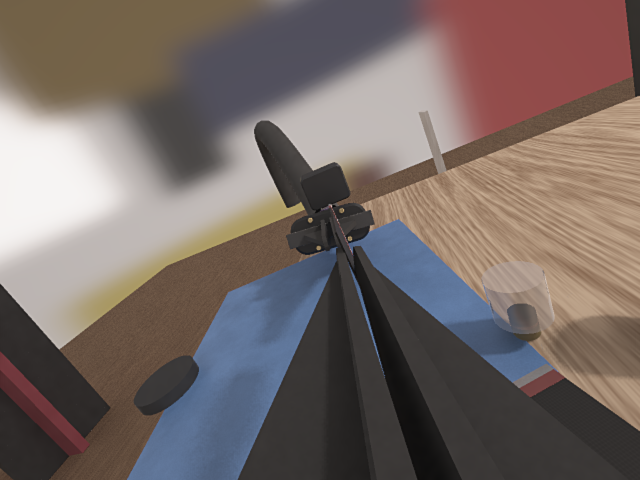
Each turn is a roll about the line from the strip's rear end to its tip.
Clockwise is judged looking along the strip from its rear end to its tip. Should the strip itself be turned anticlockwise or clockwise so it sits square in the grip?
Clockwise
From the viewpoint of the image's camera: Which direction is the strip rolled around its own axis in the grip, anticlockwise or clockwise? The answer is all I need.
Anticlockwise
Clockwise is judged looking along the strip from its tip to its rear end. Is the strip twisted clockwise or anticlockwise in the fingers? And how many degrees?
Clockwise, 18.9°
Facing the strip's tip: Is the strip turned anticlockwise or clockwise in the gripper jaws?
Clockwise
